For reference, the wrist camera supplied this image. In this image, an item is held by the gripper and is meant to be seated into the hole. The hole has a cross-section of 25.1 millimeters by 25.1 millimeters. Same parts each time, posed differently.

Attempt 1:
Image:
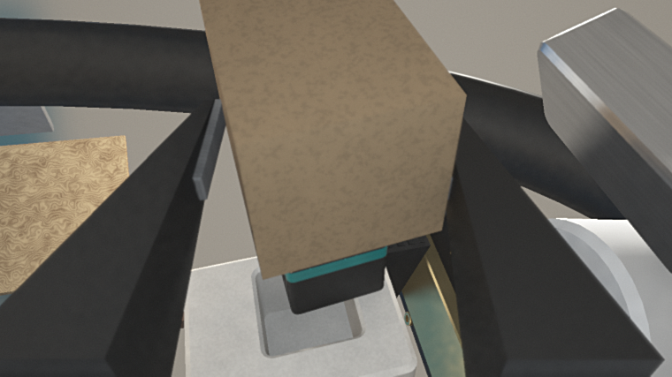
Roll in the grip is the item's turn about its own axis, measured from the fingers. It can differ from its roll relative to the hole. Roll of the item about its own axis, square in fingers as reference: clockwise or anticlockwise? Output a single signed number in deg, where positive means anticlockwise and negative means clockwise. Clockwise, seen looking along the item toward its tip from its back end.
18.3

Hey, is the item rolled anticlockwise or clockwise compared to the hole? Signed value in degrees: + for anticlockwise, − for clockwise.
4.3

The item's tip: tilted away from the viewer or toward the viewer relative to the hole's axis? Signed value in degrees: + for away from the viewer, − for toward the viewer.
0.0

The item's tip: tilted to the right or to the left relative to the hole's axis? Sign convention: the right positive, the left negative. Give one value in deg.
0.0

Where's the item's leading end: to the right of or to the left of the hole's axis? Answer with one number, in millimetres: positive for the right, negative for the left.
6.2

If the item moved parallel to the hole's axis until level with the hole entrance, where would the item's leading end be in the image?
[327, 280]

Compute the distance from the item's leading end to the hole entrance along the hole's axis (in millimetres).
7.3

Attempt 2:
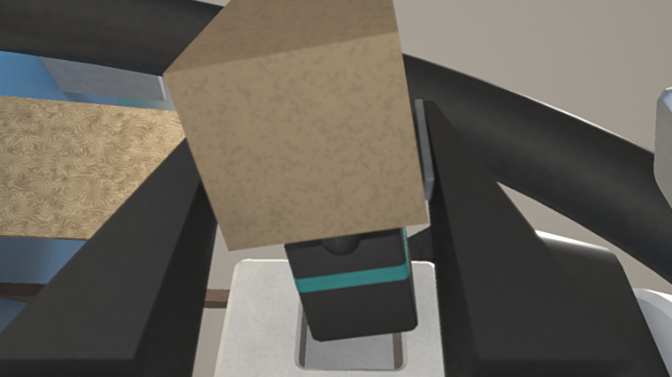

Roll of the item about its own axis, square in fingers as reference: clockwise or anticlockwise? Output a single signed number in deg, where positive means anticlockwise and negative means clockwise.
-1.3

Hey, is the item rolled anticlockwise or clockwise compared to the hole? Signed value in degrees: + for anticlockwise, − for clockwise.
0.0

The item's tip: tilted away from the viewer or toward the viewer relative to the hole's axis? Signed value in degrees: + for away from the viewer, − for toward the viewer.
-14.3

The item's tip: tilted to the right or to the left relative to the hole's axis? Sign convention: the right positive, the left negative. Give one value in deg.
12.9

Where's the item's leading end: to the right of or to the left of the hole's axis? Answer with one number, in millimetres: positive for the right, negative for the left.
3.3

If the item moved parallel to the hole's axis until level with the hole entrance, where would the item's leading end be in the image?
[364, 316]

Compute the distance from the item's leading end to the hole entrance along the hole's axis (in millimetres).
8.1

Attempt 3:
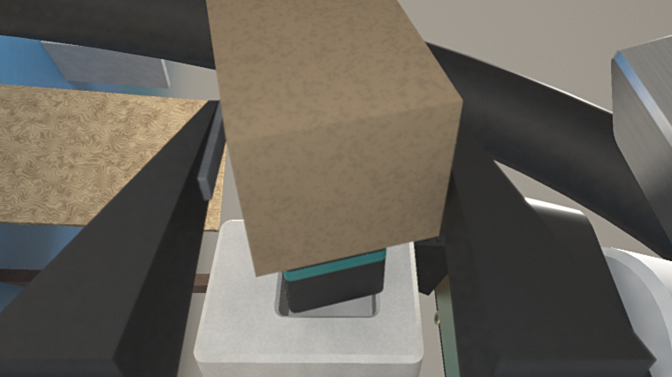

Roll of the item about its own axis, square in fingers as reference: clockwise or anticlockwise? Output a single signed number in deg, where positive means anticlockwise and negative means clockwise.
15.1

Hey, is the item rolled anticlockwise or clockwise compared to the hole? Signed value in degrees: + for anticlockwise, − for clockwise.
15.1

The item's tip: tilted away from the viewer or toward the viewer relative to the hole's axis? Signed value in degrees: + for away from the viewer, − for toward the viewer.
-0.3

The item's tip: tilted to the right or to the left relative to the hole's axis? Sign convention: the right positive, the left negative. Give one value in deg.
0.3

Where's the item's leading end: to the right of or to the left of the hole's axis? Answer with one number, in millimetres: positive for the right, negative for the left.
-0.2

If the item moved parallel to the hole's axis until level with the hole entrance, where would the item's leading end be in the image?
[327, 270]

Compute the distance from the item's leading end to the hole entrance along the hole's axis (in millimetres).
2.7

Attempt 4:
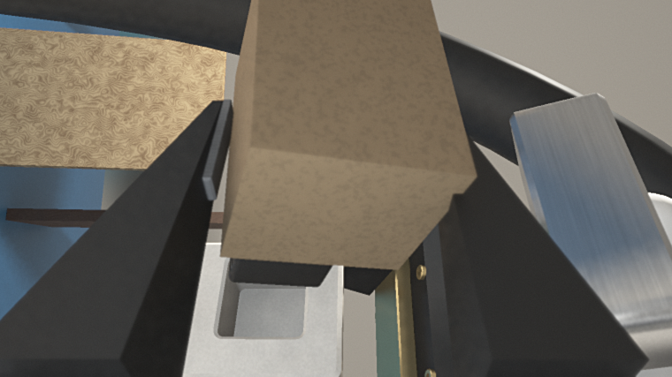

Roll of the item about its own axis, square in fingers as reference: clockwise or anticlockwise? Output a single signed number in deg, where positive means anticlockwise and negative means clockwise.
4.4

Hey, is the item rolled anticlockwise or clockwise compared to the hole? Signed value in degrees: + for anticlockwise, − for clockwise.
4.3

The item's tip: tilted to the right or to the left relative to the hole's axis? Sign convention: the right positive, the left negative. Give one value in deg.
-16.7

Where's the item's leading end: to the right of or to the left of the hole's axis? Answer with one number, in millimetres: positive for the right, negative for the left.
6.8

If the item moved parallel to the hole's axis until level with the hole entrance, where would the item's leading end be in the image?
[284, 284]

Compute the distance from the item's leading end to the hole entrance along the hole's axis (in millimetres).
25.3

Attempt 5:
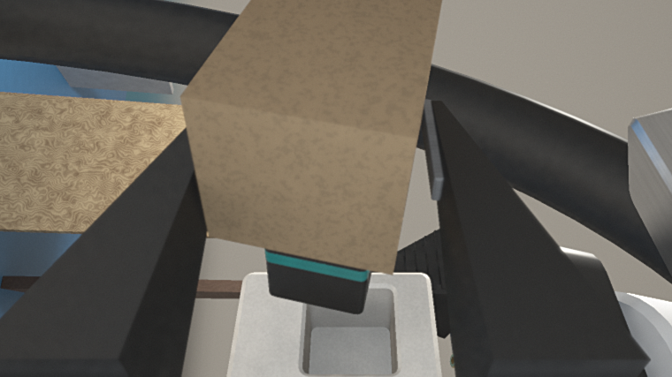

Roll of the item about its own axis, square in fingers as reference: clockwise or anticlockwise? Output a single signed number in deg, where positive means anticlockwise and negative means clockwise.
-11.9

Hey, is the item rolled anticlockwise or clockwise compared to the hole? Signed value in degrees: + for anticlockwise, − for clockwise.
-12.0

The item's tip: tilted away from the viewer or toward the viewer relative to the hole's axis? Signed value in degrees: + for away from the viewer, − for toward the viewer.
-0.8

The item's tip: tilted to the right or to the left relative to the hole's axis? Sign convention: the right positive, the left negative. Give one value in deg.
-2.9

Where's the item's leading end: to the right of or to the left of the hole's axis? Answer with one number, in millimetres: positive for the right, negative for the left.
-6.0

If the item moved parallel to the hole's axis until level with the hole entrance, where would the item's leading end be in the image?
[327, 300]

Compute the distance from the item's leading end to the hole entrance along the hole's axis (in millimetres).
16.8
